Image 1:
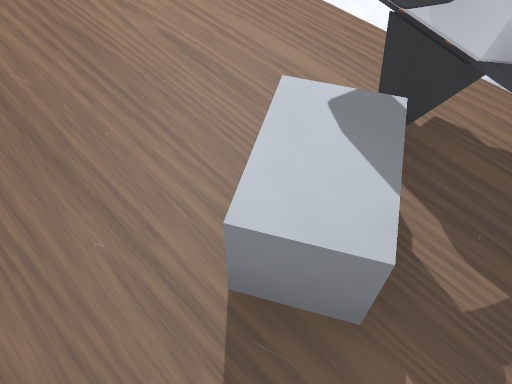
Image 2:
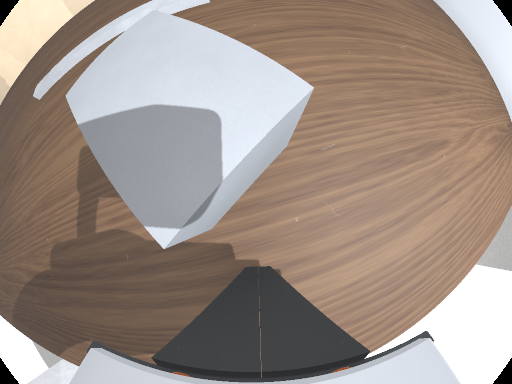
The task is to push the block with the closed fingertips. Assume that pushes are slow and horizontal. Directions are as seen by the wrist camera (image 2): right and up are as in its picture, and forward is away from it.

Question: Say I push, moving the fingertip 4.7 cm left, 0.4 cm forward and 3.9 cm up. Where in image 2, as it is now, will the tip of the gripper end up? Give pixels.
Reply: [172, 198]

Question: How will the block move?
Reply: It slides, and turns clockwise by about 20° (seen from above).

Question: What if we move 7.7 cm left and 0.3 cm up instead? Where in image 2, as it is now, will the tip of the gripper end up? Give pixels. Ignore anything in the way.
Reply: [131, 257]

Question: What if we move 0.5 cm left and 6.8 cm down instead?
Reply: [250, 357]

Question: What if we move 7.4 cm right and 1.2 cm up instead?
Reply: [382, 243]
